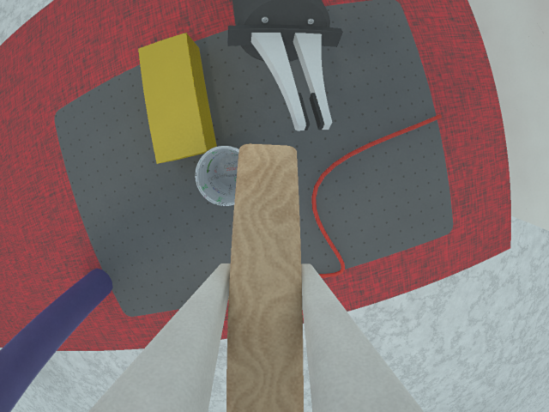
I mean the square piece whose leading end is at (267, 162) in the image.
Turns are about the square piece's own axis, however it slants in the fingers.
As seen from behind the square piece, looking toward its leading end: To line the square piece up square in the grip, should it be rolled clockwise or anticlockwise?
anticlockwise
